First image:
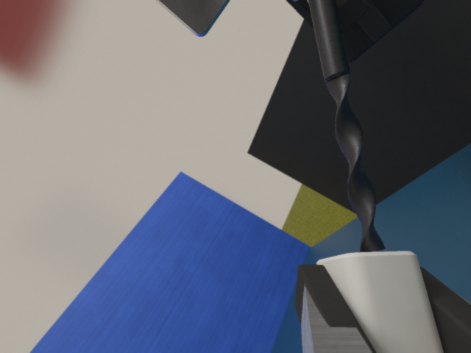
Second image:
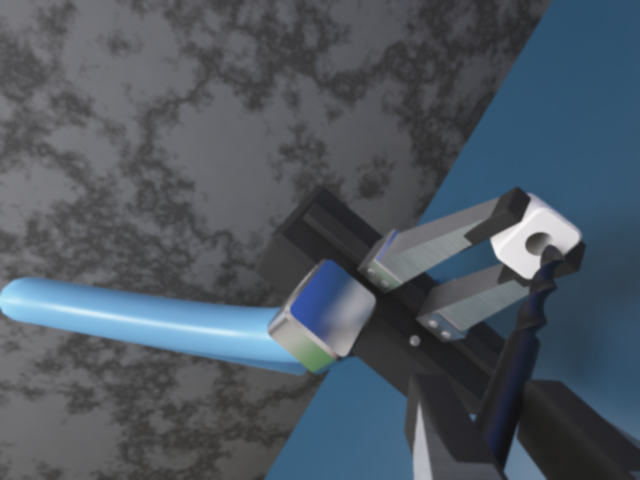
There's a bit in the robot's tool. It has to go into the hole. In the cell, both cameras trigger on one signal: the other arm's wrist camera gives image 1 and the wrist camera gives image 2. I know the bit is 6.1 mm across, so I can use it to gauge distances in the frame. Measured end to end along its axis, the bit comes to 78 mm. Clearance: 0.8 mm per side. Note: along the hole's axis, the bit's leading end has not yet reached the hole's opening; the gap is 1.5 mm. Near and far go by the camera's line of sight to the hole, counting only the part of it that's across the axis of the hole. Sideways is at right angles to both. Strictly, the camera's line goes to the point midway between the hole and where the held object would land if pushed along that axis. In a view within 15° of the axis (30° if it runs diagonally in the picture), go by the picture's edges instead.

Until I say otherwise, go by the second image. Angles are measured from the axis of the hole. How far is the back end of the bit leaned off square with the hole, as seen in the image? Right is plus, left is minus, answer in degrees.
-19°
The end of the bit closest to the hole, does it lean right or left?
It leans right.
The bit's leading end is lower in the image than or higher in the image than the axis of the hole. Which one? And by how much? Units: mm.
Lower, 1.7 mm
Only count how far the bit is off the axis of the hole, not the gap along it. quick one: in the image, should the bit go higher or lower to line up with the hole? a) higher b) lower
a
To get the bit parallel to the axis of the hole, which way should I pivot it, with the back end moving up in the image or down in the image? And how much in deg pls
Up, 10°
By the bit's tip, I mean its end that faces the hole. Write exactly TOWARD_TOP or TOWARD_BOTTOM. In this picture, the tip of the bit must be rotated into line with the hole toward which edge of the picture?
TOWARD_BOTTOM
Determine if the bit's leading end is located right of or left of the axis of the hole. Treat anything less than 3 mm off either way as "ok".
Right
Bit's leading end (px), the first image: (372, 249)
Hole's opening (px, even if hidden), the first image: (358, 256)
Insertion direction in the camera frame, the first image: [0.04, 0.93, -0.36]
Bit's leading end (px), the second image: (555, 252)
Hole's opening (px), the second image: (539, 244)
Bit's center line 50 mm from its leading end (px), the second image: (516, 362)
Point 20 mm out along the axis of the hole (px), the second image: (558, 269)
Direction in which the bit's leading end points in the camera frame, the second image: [0.60, -0.43, 0.67]
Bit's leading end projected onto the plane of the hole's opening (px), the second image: (553, 250)
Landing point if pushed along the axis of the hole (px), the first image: (373, 256)
